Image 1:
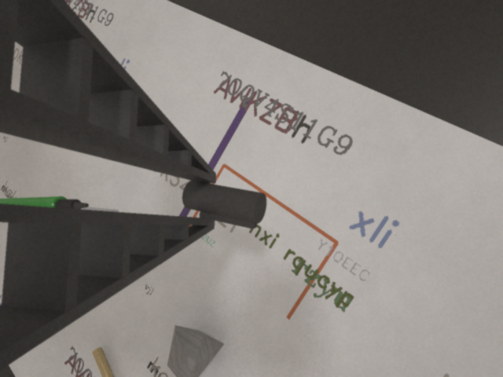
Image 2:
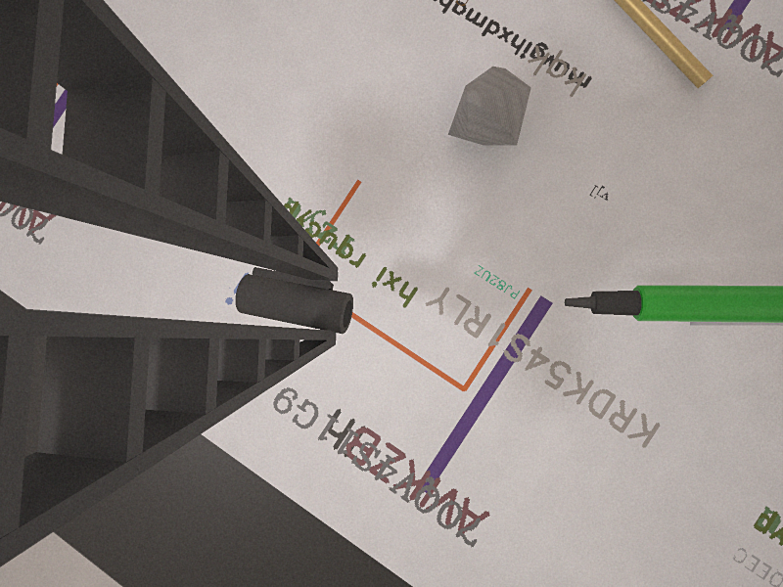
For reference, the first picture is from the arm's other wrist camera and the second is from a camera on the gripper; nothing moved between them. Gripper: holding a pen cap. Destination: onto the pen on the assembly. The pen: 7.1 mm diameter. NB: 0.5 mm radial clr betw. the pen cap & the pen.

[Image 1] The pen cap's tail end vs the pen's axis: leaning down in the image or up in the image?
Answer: down

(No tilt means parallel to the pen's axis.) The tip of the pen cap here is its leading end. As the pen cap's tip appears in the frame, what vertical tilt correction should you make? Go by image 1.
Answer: Tip tilted down
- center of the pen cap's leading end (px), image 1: (190, 194)
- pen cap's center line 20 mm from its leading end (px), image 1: (231, 202)
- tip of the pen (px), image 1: (86, 205)
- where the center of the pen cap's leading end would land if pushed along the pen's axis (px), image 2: (564, 316)
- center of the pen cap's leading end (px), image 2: (347, 313)

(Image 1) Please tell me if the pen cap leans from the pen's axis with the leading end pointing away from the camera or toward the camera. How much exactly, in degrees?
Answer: 3.8° toward
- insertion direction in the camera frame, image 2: [1.00, 0.01, -0.08]
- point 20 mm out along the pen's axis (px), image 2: (493, 301)
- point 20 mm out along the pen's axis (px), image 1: (115, 204)
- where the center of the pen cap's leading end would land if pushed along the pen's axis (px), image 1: (89, 197)

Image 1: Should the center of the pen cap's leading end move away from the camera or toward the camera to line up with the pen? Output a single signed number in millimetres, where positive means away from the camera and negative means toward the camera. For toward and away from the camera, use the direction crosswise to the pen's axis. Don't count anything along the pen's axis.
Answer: -1.8
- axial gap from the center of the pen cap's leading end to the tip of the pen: 62.2 mm

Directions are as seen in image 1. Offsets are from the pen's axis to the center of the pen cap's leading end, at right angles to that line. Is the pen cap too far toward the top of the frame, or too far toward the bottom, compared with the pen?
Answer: Too far toward the top

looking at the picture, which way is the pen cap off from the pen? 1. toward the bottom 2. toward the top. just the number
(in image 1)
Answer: 2
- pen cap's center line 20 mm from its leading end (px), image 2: (284, 301)
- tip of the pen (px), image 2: (565, 302)

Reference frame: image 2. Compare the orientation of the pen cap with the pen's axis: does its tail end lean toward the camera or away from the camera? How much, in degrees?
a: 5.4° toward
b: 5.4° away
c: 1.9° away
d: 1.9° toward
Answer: b

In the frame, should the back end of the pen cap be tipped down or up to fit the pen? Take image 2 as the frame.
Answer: down
